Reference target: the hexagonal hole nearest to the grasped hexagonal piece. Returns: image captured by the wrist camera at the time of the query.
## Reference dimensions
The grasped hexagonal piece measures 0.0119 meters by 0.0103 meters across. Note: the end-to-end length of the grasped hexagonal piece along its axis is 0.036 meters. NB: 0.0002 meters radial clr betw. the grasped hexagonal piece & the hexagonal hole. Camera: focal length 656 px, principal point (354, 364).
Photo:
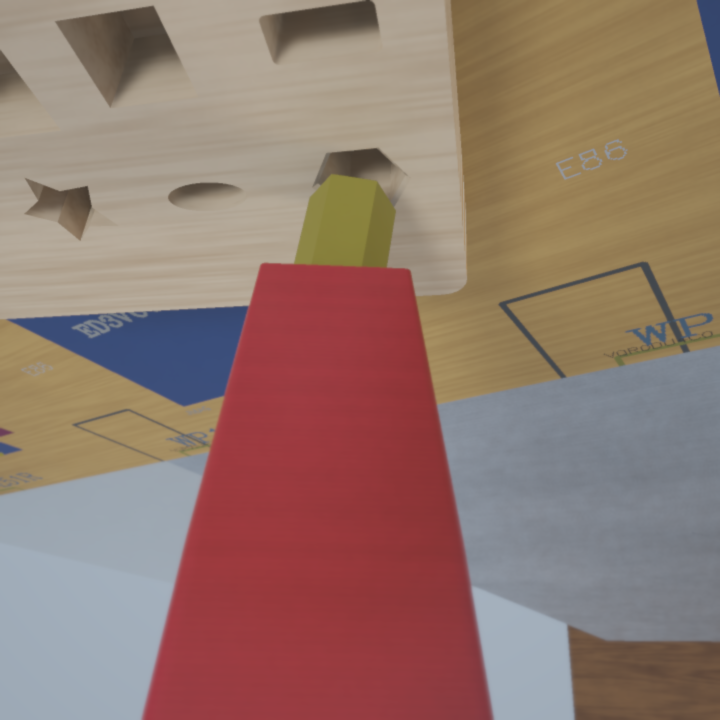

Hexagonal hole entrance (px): (360, 183)
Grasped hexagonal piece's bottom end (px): (353, 200)
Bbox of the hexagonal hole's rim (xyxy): [318, 152, 403, 210]
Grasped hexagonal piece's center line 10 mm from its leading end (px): (341, 260)
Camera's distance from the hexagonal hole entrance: 9.4 cm
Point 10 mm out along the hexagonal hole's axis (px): (356, 240)
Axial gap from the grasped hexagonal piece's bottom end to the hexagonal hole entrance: 3.2 mm
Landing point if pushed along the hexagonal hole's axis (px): (354, 183)
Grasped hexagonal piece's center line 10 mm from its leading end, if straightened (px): (348, 260)
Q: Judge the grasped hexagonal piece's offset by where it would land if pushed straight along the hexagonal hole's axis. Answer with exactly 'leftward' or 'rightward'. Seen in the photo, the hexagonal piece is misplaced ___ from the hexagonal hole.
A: leftward
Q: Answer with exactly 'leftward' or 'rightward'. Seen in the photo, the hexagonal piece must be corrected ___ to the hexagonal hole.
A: rightward
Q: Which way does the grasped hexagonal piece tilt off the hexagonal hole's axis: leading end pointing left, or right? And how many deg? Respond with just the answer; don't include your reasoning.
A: Right, 5 degrees
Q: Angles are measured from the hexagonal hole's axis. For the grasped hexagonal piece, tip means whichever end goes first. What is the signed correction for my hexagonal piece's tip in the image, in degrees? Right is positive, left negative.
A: -5°
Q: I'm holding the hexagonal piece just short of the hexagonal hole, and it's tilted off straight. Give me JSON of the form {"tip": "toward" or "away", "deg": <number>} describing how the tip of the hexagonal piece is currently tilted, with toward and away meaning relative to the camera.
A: {"tip": "toward", "deg": 2}
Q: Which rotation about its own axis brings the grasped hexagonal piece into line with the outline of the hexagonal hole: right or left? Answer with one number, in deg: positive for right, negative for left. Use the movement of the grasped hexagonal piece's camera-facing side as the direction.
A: -14
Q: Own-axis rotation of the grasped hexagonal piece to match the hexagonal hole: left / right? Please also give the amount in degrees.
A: Left, 14 degrees
